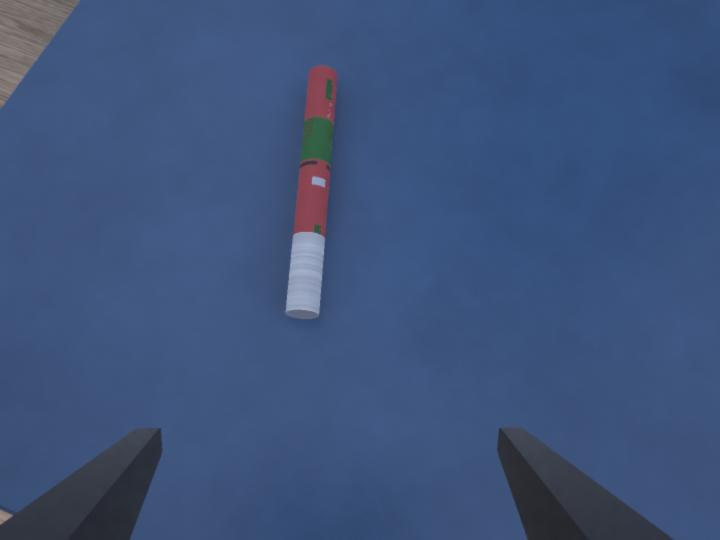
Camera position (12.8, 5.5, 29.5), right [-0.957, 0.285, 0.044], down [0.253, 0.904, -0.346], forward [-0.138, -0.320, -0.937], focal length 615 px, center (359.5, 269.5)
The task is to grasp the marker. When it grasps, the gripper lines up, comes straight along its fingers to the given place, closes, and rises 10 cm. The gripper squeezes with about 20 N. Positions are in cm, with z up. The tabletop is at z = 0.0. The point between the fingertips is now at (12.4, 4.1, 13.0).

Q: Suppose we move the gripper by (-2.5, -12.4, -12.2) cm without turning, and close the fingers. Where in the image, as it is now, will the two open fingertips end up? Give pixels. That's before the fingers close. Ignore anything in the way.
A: (227, 205) and (396, 208)

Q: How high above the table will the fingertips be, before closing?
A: 0.8 cm

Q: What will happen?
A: It's held firmly, and lifts cleanly.
